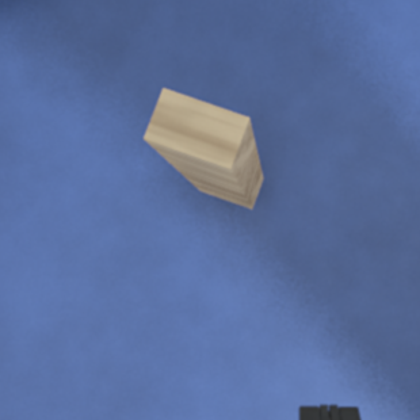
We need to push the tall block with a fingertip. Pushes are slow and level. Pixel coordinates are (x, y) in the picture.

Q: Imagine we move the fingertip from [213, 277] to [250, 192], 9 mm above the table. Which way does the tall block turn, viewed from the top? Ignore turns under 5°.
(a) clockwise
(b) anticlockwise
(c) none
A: b

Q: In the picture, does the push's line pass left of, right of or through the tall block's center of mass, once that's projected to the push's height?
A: Right of it

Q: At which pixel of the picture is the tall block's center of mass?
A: [218, 163]

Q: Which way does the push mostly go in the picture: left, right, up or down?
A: up
